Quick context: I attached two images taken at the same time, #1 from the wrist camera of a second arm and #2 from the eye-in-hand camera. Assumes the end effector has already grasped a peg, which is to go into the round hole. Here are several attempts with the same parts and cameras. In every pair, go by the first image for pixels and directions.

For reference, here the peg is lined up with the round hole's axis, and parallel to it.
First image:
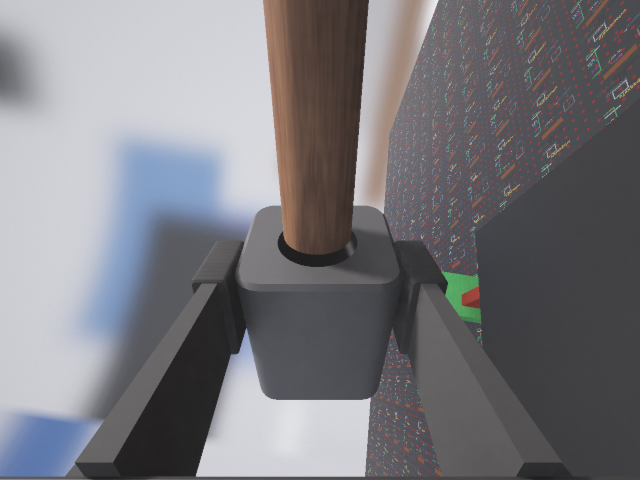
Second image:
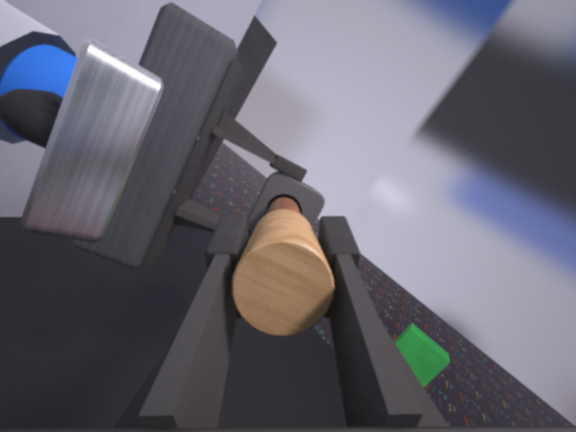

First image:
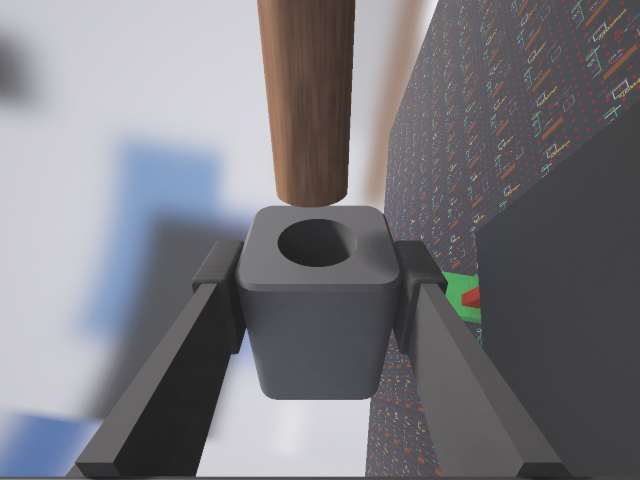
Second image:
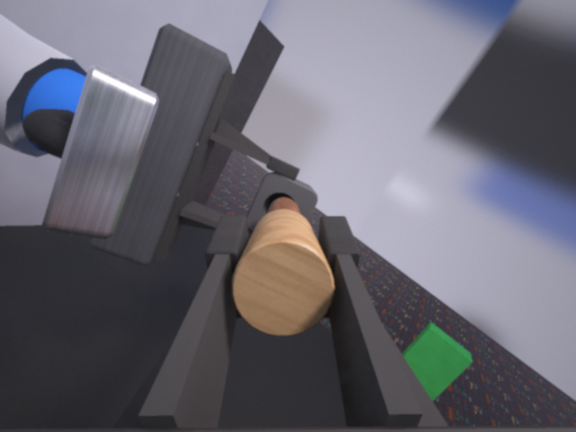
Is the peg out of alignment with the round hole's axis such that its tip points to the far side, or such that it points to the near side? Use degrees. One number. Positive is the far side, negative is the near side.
-3
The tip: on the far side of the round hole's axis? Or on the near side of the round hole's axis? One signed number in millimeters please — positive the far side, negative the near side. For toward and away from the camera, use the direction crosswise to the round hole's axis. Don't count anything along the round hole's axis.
3
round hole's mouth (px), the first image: (317, 240)

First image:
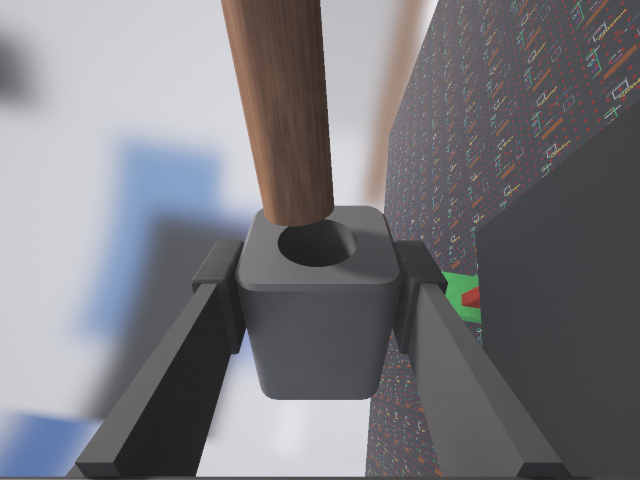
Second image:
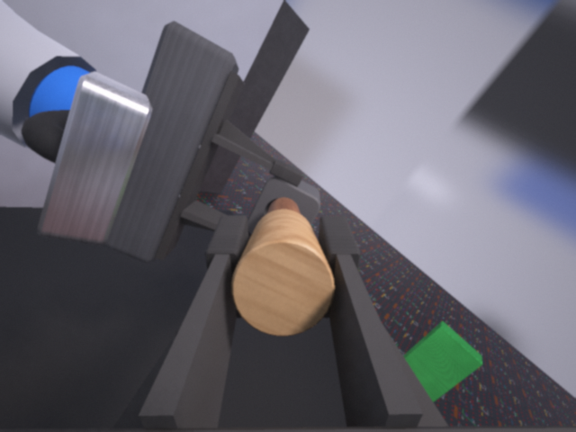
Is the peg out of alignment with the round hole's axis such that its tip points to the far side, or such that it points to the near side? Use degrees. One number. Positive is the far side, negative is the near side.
-5
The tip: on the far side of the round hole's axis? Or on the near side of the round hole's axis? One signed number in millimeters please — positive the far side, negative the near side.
1
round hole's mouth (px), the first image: (317, 240)

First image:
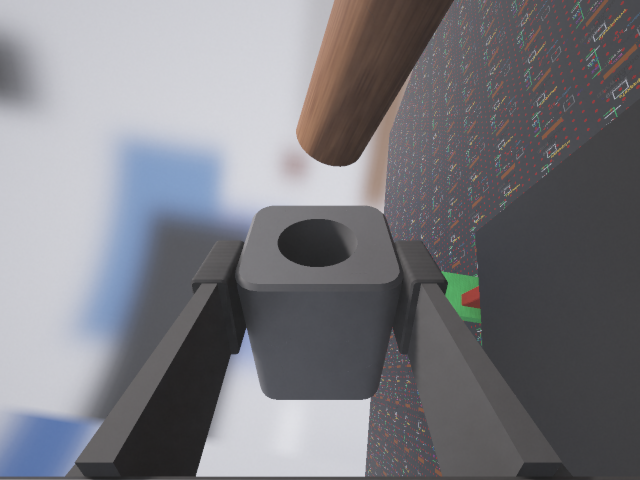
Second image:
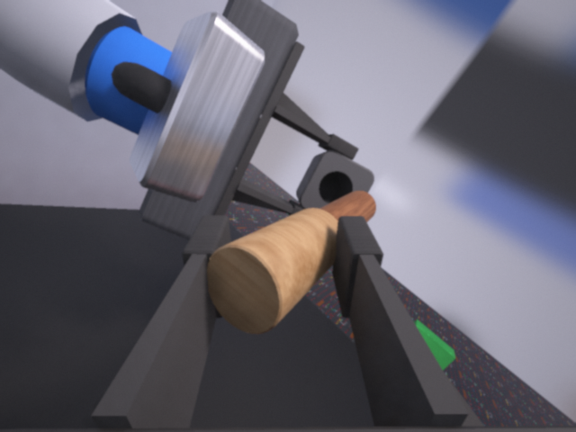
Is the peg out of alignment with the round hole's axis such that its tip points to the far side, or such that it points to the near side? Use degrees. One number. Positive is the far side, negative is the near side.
26
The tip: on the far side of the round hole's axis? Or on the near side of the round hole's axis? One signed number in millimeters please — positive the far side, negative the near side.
12
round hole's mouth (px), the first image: (317, 240)

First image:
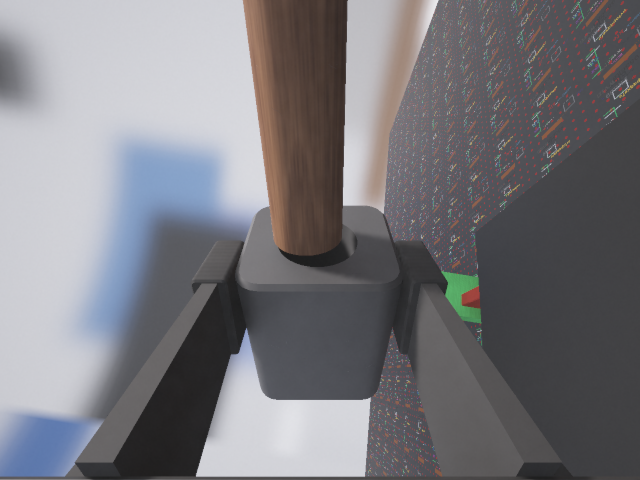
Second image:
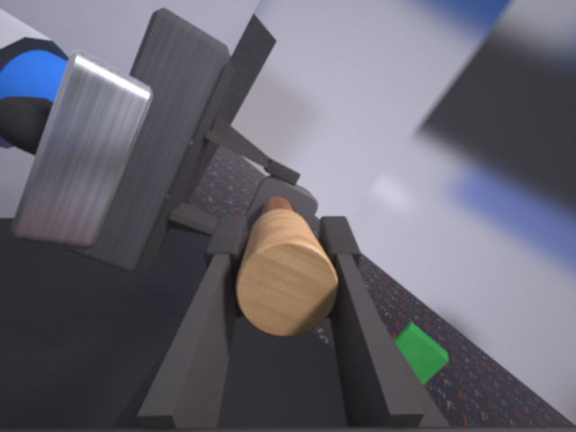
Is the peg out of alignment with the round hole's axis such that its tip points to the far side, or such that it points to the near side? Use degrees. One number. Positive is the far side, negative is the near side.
-2
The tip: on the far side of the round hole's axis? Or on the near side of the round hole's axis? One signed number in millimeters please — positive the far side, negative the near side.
-1
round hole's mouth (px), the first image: (317, 240)
